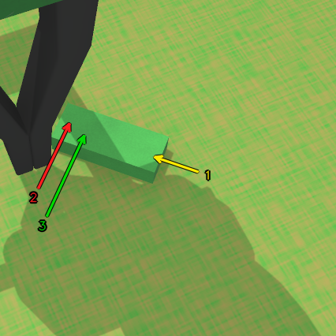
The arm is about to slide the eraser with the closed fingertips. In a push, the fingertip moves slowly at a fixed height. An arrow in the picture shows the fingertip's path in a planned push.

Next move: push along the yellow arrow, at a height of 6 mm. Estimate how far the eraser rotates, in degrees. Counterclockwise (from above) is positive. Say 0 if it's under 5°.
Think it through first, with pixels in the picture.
The push goes from (197, 171) to (155, 157).
In the picture, it goes mostly left.
The center of mass is at (109, 142).
The push's line passes through the center of mass.
Pushing left, through the center of mass, slides it with almost no turn.
Answer: 0
